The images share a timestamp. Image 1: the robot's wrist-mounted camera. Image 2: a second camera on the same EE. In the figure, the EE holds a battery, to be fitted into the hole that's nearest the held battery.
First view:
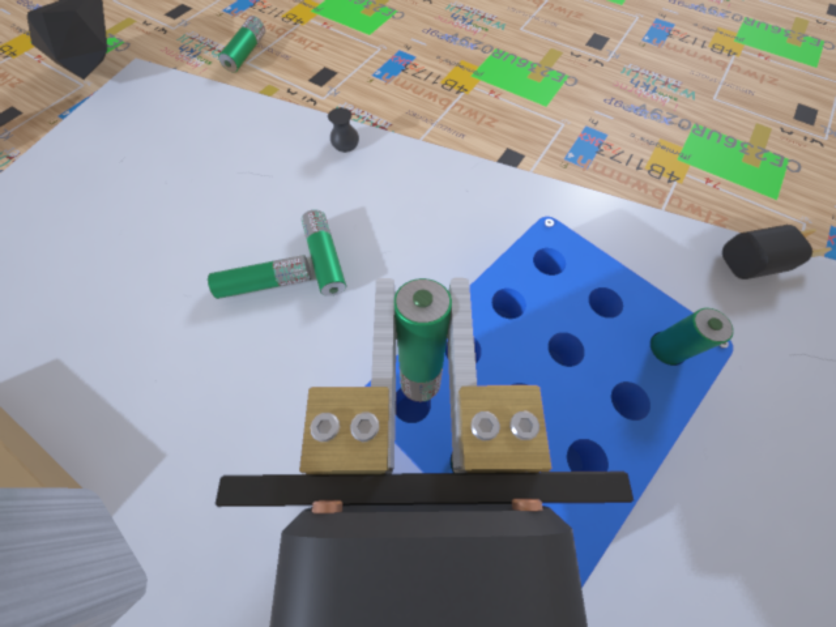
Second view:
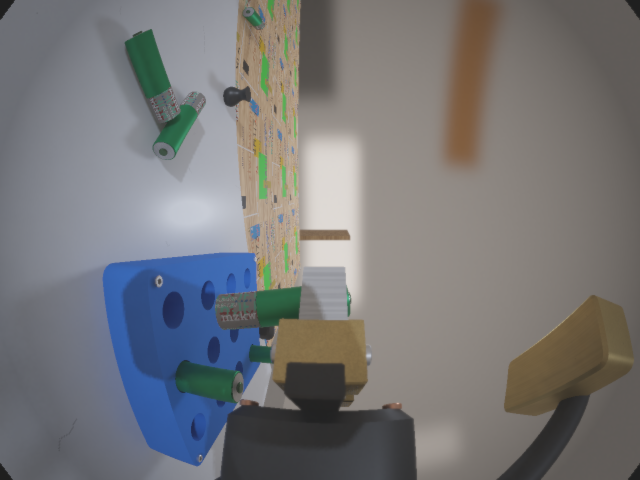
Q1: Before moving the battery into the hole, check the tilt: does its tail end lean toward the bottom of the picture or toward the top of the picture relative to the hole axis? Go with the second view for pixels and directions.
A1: up
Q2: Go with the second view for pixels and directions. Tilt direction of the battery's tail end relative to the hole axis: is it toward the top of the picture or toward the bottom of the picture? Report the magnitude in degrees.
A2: up, 9 deg
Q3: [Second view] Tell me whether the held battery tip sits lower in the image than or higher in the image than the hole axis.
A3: higher
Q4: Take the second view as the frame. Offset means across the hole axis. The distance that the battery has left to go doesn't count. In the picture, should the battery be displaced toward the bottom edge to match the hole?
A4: Yes
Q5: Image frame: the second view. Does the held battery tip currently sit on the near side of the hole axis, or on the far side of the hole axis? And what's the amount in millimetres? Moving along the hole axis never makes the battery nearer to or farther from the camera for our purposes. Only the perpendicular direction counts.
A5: far side, 4.6 mm
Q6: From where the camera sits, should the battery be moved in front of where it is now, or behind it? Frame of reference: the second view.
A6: in front
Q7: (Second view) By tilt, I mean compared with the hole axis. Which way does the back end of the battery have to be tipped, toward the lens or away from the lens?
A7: Toward the lens
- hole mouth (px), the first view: (411, 403)
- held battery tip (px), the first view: (420, 382)
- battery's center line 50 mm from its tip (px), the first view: (422, 299)
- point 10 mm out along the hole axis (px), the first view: (411, 398)
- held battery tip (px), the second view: (221, 312)
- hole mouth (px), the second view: (174, 310)
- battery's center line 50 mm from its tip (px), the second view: (347, 298)
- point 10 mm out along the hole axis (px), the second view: (193, 313)
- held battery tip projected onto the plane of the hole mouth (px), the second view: (180, 307)
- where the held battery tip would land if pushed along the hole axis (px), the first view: (420, 394)
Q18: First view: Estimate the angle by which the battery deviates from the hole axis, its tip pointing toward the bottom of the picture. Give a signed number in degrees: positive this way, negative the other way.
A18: +10
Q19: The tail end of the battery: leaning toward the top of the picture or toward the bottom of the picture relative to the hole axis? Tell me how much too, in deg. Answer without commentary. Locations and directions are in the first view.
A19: up, 10 deg
